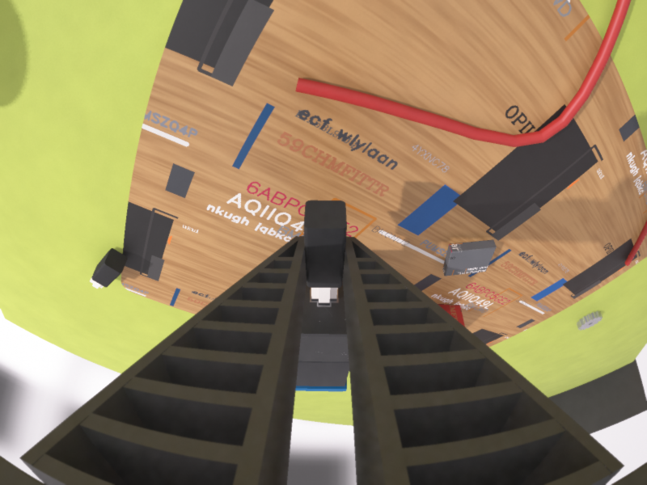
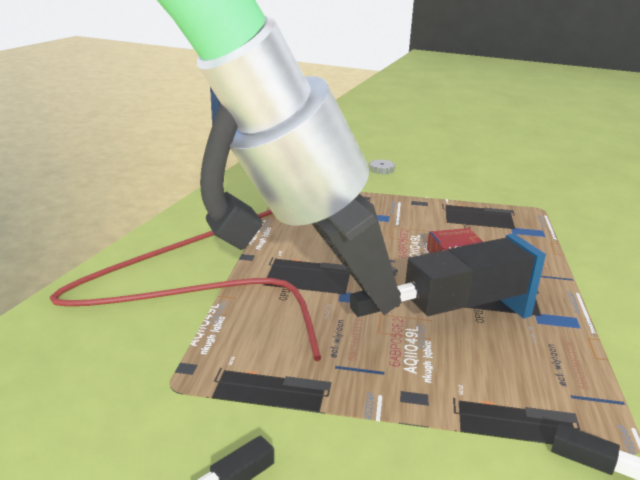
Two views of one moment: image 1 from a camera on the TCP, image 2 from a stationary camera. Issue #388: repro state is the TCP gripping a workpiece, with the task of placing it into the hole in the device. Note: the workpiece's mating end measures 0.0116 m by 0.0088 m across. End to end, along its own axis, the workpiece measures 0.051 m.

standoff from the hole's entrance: 1.5 mm
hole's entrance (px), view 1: (324, 294)
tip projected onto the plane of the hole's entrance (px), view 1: (324, 294)
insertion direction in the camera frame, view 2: [0.92, -0.16, 0.37]
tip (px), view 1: (324, 293)
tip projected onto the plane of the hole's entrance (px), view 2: (414, 289)

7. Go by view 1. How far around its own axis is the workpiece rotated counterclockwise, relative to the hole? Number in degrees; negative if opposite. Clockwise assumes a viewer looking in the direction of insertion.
0

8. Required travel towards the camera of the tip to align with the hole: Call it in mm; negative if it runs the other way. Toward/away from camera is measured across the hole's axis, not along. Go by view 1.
0.1
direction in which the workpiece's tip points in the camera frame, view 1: [0.00, 0.67, 0.74]
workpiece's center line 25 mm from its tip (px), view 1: (324, 260)
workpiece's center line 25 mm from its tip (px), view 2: (384, 297)
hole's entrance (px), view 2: (414, 289)
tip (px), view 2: (412, 290)
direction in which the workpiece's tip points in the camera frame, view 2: [0.92, -0.20, 0.35]
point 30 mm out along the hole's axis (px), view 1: (324, 257)

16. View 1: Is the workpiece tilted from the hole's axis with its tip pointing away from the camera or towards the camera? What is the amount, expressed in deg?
towards, 2°

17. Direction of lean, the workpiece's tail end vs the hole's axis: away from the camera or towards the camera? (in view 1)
away

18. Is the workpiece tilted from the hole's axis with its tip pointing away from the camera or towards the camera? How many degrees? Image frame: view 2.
towards, 1°
